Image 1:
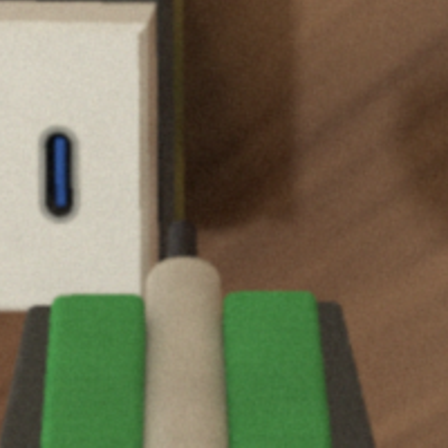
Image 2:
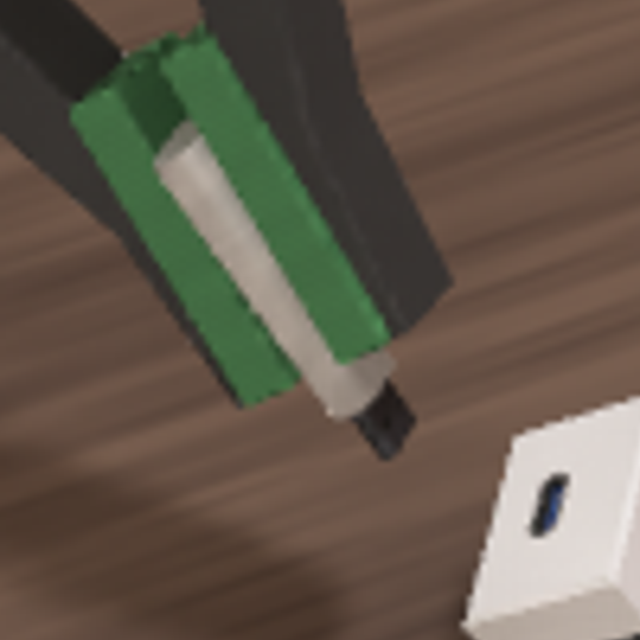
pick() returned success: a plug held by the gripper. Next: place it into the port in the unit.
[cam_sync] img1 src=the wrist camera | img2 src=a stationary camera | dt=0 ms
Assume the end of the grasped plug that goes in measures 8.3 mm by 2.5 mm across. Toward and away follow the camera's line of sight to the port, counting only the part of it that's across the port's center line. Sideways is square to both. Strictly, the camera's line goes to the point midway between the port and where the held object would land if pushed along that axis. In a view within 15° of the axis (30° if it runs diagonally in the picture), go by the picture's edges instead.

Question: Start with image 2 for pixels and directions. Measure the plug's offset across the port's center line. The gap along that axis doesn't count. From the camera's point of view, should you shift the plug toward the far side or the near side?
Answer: The near side
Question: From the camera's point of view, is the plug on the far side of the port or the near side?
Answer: The far side
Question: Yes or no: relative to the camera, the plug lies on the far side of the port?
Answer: Yes
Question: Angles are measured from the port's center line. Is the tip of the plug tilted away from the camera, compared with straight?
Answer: No
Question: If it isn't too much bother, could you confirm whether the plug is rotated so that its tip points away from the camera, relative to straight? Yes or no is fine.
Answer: No
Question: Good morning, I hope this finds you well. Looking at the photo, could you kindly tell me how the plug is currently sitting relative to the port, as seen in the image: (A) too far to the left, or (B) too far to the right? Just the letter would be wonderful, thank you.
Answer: A
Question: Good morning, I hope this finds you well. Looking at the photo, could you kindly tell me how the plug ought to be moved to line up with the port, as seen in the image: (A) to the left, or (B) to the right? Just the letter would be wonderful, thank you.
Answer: B
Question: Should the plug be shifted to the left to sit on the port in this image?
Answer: No
